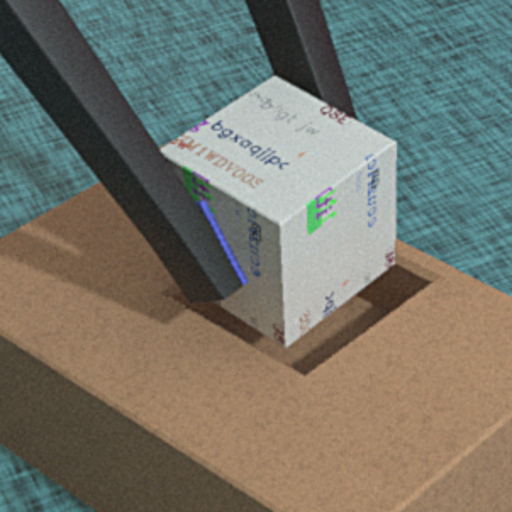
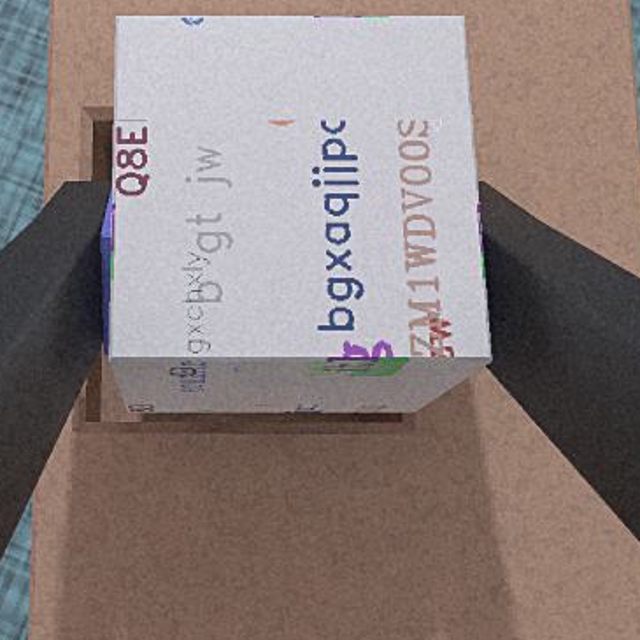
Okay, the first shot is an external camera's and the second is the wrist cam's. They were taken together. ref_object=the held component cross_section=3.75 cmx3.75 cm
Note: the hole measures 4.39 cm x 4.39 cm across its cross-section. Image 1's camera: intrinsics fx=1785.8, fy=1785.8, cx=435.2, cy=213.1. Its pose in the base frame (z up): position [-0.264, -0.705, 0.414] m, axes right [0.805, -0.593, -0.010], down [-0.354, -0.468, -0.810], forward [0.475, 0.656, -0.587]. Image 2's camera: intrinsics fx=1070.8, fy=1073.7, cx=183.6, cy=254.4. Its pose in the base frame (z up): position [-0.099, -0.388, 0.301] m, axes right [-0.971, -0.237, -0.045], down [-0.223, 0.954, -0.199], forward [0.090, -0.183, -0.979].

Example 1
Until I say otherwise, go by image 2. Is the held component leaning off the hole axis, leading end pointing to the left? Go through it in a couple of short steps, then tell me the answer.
Leading end at [267, 274]
30 mm back along its center line: [288, 202]
If it were straight, that would be at [276, 223]
The difference has a component of 12.5 px to the right
At about 9.25 px/mm, that's 12.5 / 9.25 = 1.4 mm
Its rear end leans asin(1.4 / 30) = 3° that way, so its leading end points to the left
Final answer: yes
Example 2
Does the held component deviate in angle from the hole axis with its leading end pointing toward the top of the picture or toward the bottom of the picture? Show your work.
Leading end at [267, 274]
30 mm back along its center line: [288, 202]
If it were straight, that would be at [276, 223]
The difference has a component of 21.6 px toward the top of the picture
At about 8.99 px/mm, that's 21.6 / 8.99 = 2.4 mm
Its rear end leans asin(2.4 / 30) = 5° that way, so its leading end points toward the bottom of the picture
Final answer: down
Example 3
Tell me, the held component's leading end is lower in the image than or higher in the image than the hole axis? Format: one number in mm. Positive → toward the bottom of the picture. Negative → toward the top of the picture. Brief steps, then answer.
Leading end at [267, 274], hole at [242, 264]
Gap along the axis ≈ 5.4 mm
Pushed straight in, it lands at [266, 281]
Its miss has a component of 17.0 px toward the bottom of the picture
Scale that way ≈ 7.0 px/mm
Offset = 17.0 / 7.0 = 2.4 mm
Final answer: +2.4
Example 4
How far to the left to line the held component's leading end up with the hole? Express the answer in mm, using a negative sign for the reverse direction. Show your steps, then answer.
Leading end at [267, 274], hole at [242, 264]
Gap along the axis ≈ 5.4 mm
Pushed straight in, it lands at [266, 281]
Its miss has a component of 24.0 px to the right
Scale that way ≈ 7.11 px/mm
Offset = 24.0 / 7.11 = 3.4 mm
Final answer: +3.4
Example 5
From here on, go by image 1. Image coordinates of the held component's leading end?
[282, 269]
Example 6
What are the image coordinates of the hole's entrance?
[301, 284]
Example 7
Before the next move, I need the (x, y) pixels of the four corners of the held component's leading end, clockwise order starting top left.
[169, 274], [280, 196], [395, 264], [285, 349]
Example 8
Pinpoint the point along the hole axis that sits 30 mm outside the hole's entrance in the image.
[294, 180]
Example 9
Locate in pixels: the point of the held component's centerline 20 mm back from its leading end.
[279, 204]
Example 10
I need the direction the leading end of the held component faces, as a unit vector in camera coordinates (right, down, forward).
[-0.02, 0.76, 0.65]
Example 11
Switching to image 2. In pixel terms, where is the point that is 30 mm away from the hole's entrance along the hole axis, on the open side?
[244, 213]
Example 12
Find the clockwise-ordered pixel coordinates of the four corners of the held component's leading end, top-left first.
[131, 145], [398, 145], [414, 412], [127, 412]
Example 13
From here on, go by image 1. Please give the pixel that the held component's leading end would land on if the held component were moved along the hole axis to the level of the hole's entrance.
[284, 287]
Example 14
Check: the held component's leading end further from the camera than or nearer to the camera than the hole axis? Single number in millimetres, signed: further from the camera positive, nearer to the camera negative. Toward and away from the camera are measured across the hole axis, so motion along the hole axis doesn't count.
-0.6
